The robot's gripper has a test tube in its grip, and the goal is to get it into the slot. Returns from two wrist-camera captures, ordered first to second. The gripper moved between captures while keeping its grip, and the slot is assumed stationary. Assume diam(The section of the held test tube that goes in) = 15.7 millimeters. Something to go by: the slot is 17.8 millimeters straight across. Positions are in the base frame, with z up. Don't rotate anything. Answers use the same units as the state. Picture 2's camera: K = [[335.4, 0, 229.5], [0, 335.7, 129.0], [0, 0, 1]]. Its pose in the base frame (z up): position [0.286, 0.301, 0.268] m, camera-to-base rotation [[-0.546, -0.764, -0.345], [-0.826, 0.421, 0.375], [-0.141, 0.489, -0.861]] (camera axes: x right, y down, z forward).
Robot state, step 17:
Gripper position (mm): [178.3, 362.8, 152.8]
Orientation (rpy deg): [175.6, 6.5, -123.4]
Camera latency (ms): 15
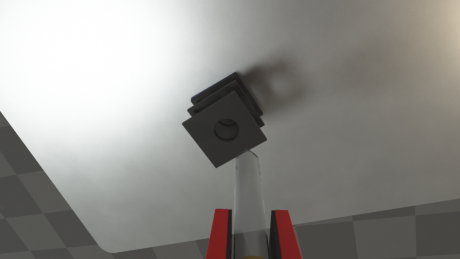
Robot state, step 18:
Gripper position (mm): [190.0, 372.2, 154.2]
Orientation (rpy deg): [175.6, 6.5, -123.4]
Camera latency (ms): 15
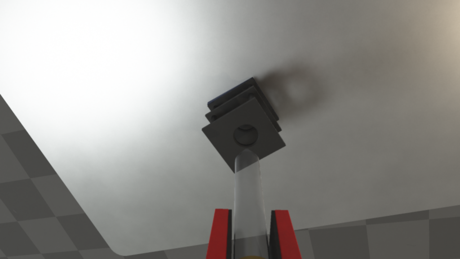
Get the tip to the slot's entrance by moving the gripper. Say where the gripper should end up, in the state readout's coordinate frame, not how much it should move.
[190.5, 374.8, 132.1]
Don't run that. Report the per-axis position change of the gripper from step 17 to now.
[11.7, 9.4, 1.4]
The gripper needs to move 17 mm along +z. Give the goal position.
[190.0, 372.2, 171.2]
